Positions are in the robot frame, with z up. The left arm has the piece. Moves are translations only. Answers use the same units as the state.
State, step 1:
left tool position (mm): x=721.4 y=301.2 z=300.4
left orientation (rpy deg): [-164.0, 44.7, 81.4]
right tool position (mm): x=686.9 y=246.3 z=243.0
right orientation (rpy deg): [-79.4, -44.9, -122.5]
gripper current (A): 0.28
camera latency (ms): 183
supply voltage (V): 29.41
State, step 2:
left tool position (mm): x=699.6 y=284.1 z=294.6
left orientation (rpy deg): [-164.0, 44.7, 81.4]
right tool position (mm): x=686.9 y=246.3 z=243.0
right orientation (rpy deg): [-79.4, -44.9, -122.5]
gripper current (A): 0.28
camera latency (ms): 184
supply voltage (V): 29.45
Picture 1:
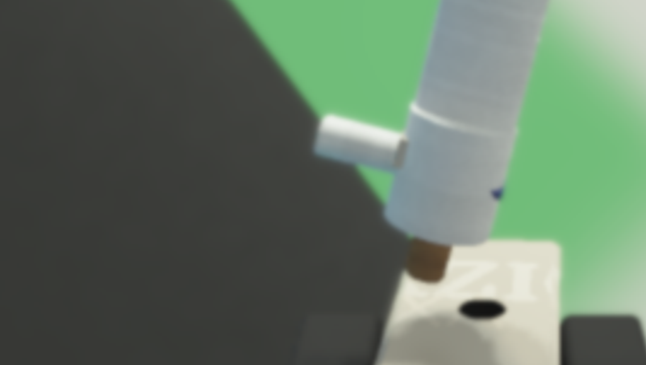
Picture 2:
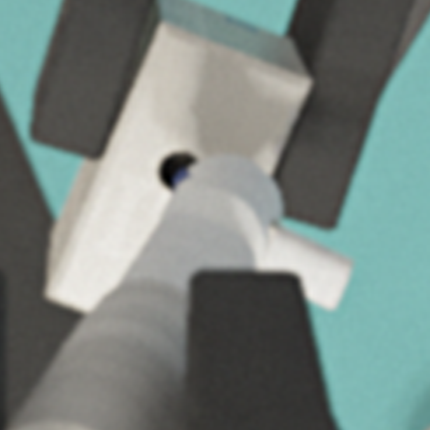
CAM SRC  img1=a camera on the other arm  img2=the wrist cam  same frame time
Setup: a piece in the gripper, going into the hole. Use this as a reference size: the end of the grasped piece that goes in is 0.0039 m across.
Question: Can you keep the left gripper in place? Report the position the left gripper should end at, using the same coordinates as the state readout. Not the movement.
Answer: x=699.6 y=284.1 z=294.6
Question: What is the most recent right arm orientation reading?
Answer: [-79.4, -44.9, -122.5]
